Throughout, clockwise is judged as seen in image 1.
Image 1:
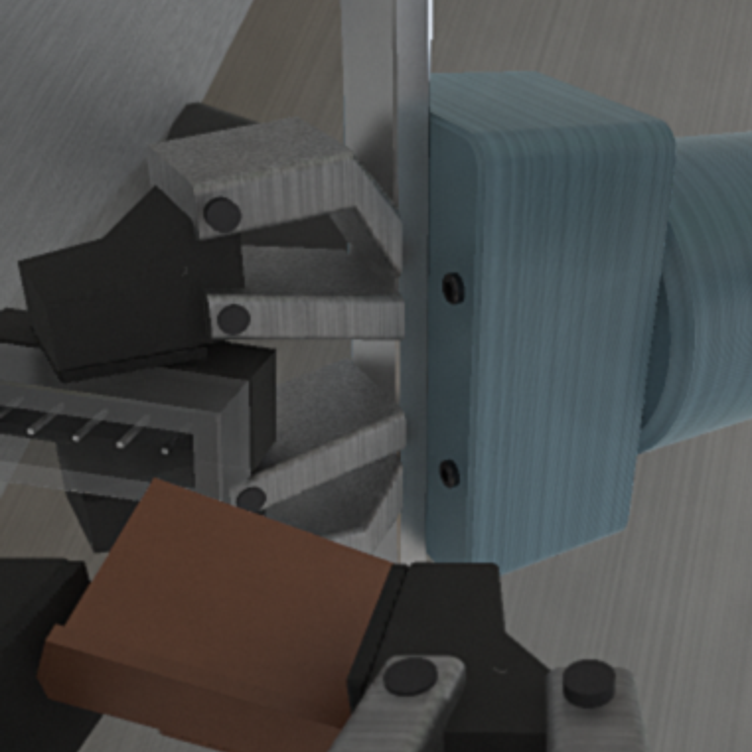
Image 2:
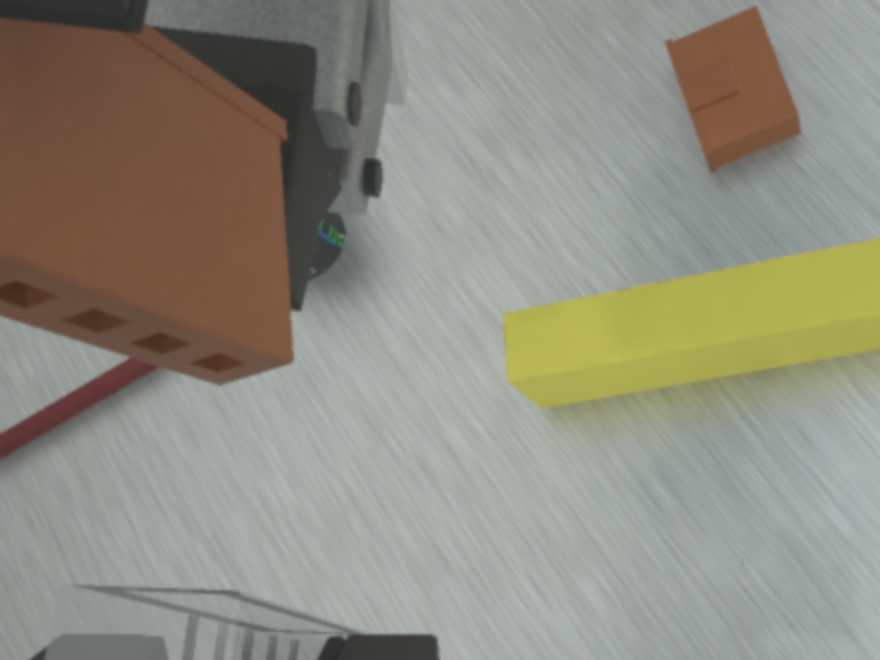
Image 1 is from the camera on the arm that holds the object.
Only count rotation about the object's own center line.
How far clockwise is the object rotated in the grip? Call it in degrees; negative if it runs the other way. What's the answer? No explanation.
27
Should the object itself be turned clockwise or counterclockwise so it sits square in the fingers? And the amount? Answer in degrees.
counterclockwise, 27°
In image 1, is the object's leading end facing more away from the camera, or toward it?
away
